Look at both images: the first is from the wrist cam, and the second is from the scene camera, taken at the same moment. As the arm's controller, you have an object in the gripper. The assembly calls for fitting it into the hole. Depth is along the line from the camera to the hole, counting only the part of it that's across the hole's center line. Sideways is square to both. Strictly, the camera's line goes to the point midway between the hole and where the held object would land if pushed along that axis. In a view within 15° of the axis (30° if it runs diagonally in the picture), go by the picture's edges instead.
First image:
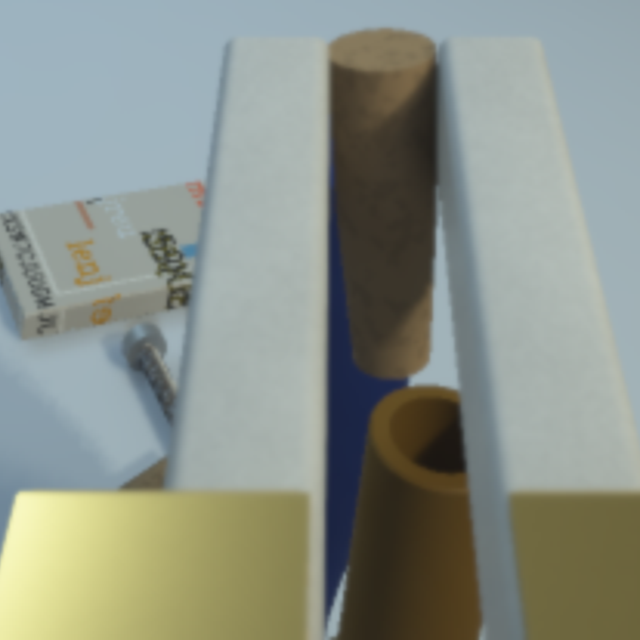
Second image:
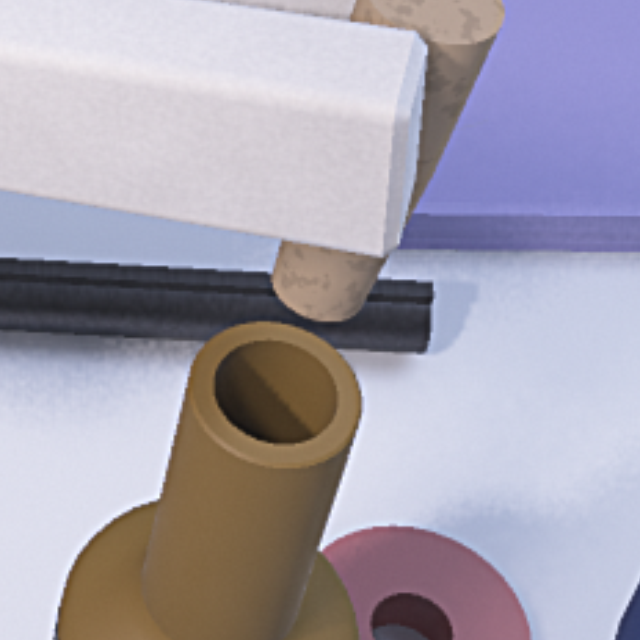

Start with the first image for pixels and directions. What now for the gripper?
Tilt the object's tail end 10° right and 3° closer to the camera, pivoting on its leading end. Shift the object 7.9 mm right. Then slide it straight in.
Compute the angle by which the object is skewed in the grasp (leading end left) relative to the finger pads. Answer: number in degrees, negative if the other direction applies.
-2
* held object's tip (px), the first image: [391, 354]
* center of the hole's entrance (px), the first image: [440, 434]
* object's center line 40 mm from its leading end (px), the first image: [381, 65]
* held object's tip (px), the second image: [317, 286]
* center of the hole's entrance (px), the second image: [275, 391]
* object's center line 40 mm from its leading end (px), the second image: [427, 13]
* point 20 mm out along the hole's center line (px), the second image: [305, 284]
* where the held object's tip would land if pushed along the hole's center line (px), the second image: [302, 339]
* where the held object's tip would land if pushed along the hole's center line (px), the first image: [381, 420]
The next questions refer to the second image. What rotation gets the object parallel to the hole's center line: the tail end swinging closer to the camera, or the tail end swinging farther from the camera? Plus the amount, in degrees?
closer, 9°
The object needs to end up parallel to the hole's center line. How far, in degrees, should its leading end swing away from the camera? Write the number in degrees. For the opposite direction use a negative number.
9
